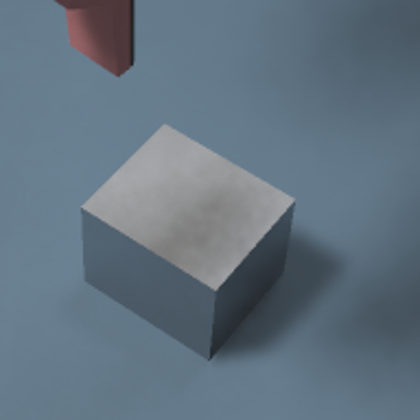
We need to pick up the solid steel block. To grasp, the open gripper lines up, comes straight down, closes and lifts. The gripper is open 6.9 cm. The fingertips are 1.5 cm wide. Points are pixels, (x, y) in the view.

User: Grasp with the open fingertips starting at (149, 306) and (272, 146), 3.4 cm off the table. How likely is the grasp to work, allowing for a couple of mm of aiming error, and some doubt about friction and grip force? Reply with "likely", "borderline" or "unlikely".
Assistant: likely
